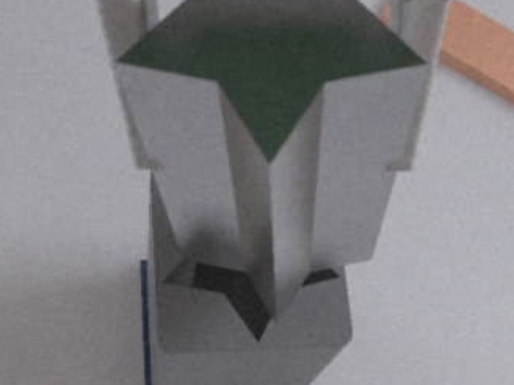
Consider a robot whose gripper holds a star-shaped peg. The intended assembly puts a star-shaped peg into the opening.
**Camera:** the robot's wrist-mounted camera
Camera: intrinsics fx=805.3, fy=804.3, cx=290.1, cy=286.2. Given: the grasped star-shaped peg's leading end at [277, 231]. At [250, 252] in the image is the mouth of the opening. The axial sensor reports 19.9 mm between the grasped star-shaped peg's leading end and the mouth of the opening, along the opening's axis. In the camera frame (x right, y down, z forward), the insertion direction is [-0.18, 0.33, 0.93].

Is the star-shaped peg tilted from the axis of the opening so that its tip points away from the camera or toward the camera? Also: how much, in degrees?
away, 4°
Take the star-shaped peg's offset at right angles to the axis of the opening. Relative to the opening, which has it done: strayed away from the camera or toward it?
toward
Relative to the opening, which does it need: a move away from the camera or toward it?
away
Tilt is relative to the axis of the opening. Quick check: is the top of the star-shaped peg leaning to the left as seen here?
Yes.
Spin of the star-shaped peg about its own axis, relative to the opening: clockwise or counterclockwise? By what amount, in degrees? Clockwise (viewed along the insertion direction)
clockwise, 6°
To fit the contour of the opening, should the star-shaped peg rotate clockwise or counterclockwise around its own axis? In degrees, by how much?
counterclockwise, 6°
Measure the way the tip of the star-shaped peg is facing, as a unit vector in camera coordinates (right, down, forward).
[0.00, 0.32, 0.95]
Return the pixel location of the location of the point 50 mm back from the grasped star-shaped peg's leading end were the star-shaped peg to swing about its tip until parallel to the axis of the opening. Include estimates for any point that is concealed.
[330, 103]
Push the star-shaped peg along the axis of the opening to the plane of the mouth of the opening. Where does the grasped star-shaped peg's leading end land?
[264, 264]
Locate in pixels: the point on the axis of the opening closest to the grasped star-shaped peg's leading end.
[262, 218]
